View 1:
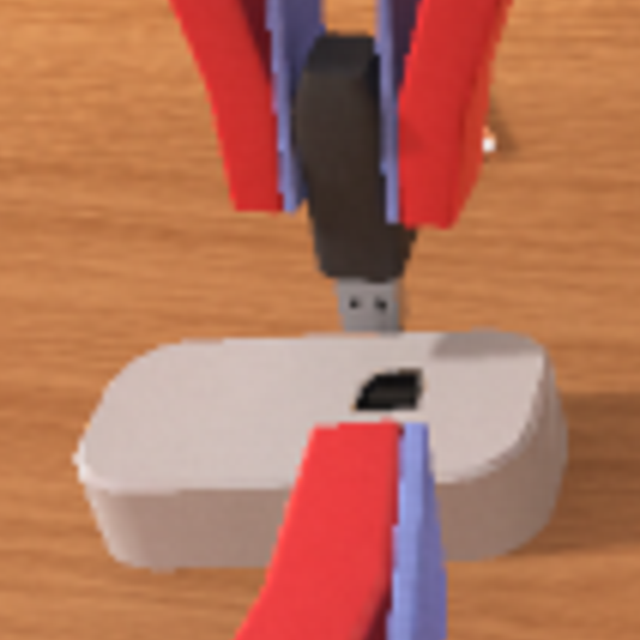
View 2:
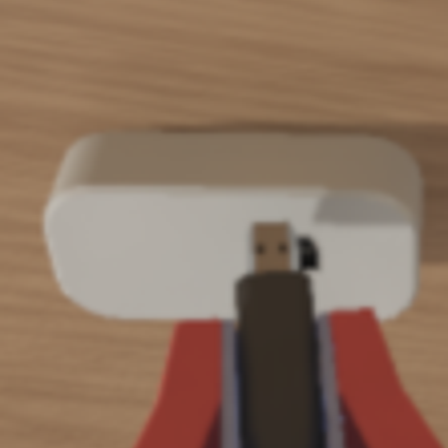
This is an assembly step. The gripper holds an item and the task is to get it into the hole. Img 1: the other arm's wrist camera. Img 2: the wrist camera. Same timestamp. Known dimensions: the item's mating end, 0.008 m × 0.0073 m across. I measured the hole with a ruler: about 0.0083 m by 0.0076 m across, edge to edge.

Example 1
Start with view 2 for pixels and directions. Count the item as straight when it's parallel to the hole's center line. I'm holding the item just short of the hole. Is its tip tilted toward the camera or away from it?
Toward the camera.

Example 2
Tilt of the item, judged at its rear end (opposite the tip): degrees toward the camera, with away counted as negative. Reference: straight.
-5°

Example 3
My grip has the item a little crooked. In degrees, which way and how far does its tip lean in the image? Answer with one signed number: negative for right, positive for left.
9°

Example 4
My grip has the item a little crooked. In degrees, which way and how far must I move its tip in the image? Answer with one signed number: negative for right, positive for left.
-9°

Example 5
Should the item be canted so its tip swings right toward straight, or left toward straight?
Right

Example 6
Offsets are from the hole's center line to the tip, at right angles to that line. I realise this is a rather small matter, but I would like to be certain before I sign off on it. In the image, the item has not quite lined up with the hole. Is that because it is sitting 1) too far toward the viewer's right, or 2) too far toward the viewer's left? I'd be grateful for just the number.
2

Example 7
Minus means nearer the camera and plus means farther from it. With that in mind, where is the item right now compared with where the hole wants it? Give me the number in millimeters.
-8.6 mm
